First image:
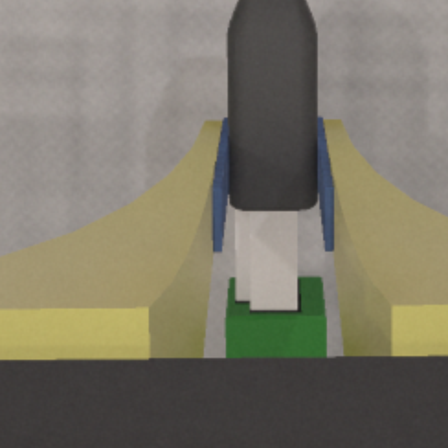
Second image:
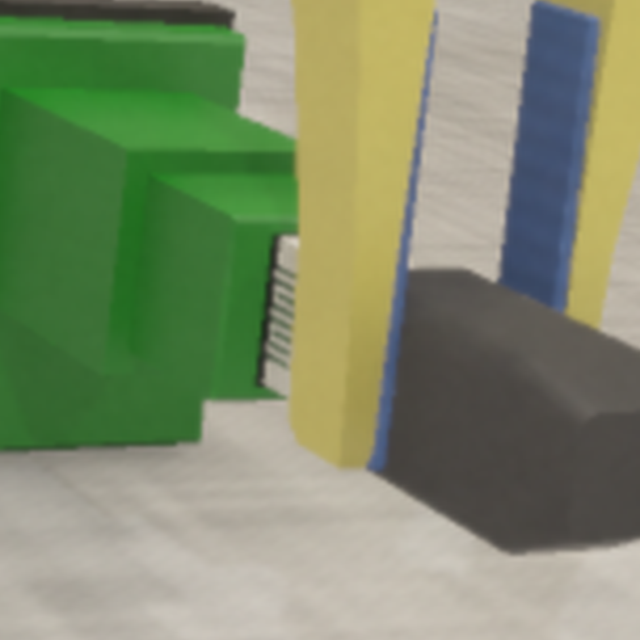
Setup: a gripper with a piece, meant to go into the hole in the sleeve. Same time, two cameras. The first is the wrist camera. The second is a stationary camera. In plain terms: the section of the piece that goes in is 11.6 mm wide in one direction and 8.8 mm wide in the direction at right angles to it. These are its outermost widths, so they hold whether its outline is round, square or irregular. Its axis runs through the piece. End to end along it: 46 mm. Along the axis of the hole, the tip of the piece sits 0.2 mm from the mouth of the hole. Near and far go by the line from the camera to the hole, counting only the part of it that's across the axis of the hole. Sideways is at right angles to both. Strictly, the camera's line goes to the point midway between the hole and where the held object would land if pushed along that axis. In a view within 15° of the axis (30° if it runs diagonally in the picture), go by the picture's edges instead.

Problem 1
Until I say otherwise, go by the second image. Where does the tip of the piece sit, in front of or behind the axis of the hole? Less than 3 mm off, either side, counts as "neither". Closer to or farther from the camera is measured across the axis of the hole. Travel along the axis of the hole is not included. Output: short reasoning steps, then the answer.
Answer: The second image: tip at (308, 309), hole at (304, 309)
The first image: tip at (274, 294), hole at (275, 295)
Let g be the gap along the axis, d the offset away from the second image's camera, and s the offset downward in the second image
s ≈ -0.1 mm
In the second image it looks 0.2 mm out along the axis: 0.52 g + 0.86 d = 0.2
In the first image it looks 0.1 mm out along the axis: 0.92 g + 0.17 d + 0.35 s = 0.1
Solving: g = 0.1 mm, d = 0.2 mm
So: neither

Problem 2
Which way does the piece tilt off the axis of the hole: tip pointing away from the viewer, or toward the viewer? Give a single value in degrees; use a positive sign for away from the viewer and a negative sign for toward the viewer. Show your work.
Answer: Tip at (308, 309)
30 mm back along its center line: (502, 412)
If it were straight, that would be at (502, 413)
The difference has a component of 0.5 px toward the viewer
At about 11.57 px/mm, that's 0.5 / 11.57 = 0.0 mm
Its rear end leans asin(0.0 / 30) = 0° that way
So: 0

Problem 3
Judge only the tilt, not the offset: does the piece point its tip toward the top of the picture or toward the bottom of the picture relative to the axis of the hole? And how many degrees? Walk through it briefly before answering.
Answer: Tip at (308, 309)
30 mm back along its center line: (502, 412)
If it were straight, that would be at (502, 413)
The difference has a component of 0.6 px toward the top of the picture
At about 14.32 px/mm, that's 0.6 / 14.32 = 0.0 mm
Its rear end leans asin(0.0 / 30) = 0° that way
So: 0°
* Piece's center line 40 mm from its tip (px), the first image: (272, 25)
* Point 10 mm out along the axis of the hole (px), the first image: (275, 229)
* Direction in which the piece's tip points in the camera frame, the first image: [0.01, 0.99, 0.14]
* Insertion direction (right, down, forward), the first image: [0.01, 0.99, 0.14]
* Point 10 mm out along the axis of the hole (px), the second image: (365, 341)
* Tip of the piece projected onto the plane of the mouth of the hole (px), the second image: (307, 309)
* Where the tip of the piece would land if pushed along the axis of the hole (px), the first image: (274, 295)

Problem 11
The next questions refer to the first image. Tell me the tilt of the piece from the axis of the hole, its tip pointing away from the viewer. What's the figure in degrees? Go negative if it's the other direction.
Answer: 0
